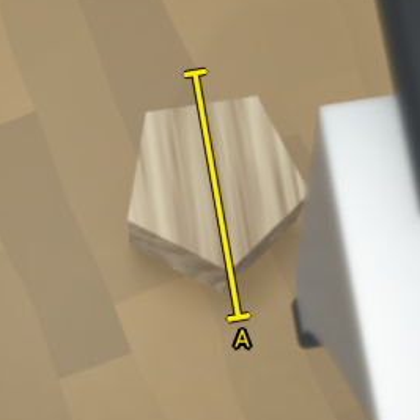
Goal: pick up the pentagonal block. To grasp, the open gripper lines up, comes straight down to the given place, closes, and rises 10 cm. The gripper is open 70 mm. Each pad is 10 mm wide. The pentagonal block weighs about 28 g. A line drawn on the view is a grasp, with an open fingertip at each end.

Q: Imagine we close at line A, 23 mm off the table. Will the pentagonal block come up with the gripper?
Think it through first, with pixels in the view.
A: Open fingertips: [195, 73] and [238, 317]
Way in: clear.
The fingers overlap it by 6 mm from their tips.
Width at the pads: 46 mm
Once gripped, the pads press on it head-on.
Weight: about 28 g
Center of mass: [211, 193], 1 mm horizontally from the middle of where it's gripped
The pads can hold that.
Answer: Yes
